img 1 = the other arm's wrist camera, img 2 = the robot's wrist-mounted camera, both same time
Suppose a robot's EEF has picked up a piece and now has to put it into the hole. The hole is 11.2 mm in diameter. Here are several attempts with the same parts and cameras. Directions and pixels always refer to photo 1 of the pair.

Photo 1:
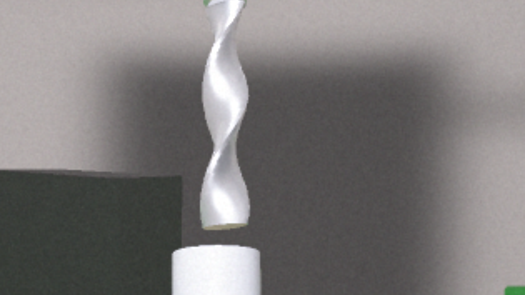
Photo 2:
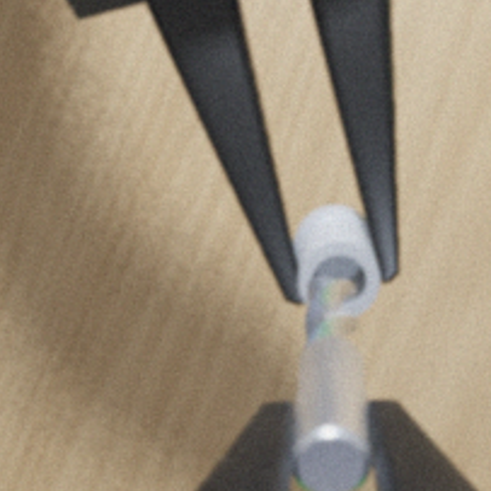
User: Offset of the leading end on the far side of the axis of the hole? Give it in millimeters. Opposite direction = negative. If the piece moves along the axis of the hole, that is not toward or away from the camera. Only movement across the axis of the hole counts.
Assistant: -0.3
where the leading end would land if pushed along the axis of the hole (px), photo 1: (224, 253)
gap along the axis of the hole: 5.4 mm

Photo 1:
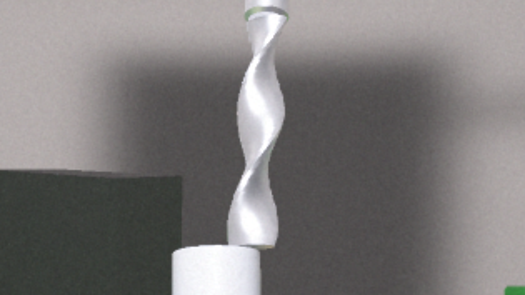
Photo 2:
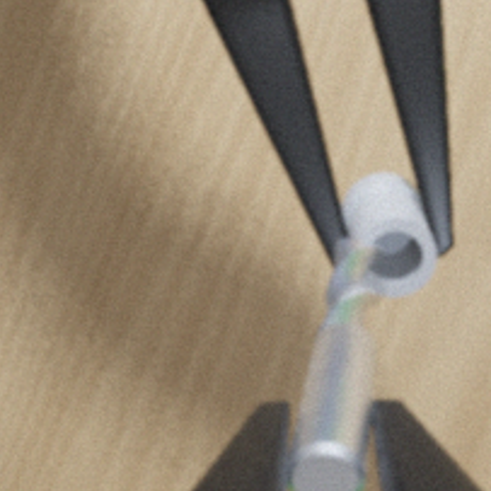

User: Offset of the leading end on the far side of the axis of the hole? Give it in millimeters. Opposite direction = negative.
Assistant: -3.4
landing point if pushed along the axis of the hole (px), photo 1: (251, 249)
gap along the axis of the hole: 0.5 mm

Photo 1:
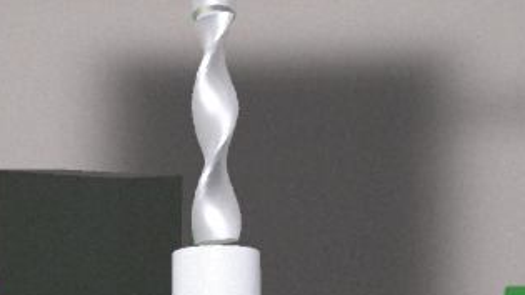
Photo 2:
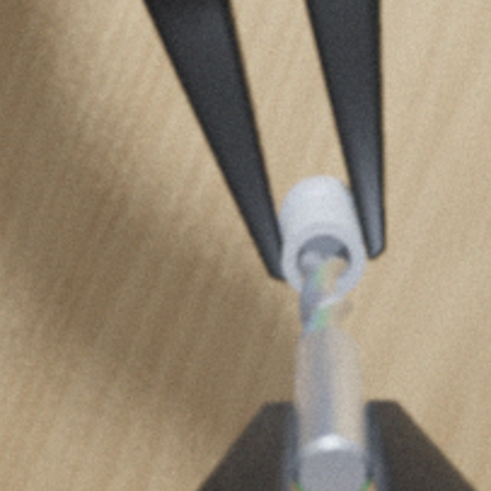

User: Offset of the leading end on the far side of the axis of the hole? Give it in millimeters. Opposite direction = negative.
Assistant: 0.0
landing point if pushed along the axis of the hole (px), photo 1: (216, 253)
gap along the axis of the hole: 2.4 mm

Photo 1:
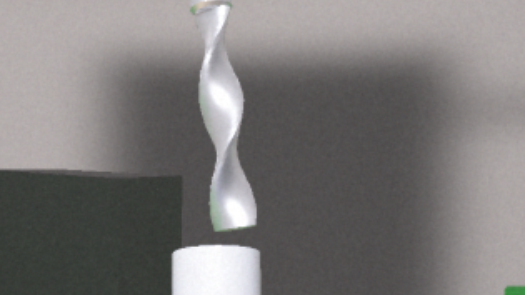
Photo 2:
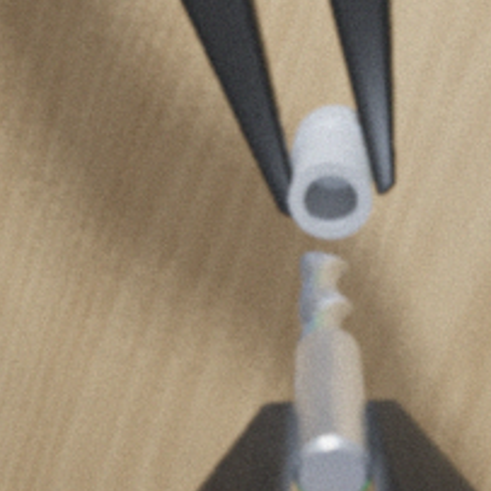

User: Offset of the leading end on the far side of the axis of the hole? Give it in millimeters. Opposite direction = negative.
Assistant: 10.2
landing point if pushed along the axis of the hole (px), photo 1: (235, 262)
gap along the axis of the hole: 7.3 mm

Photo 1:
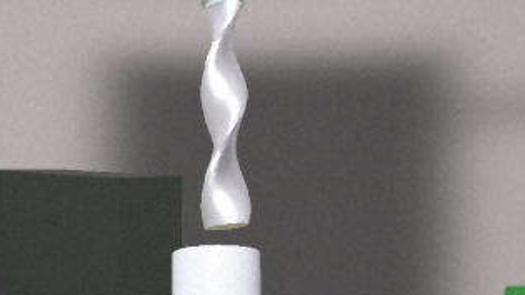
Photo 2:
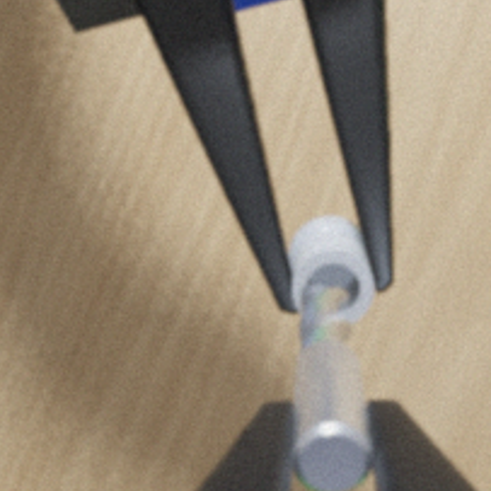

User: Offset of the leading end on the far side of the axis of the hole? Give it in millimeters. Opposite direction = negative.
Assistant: -0.1
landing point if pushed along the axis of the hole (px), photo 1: (226, 253)
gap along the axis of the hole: 5.4 mm

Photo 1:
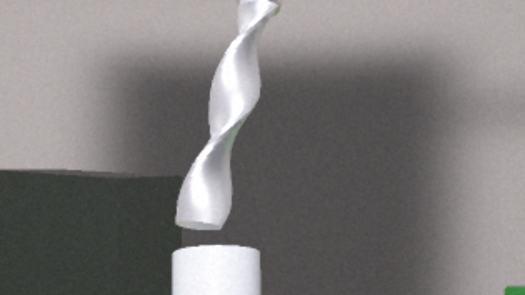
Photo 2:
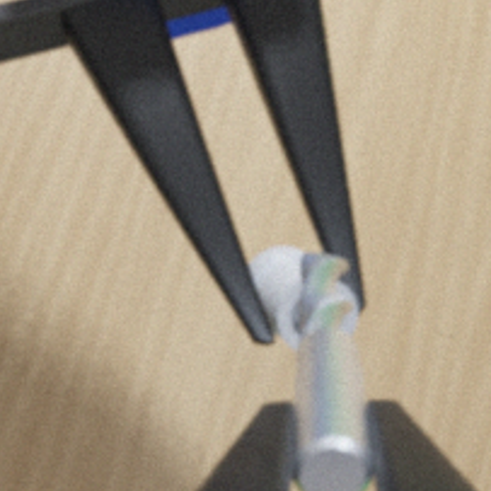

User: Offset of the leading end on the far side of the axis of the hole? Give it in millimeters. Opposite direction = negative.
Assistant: -10.7
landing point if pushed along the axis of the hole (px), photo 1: (198, 242)
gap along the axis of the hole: 3.2 mm
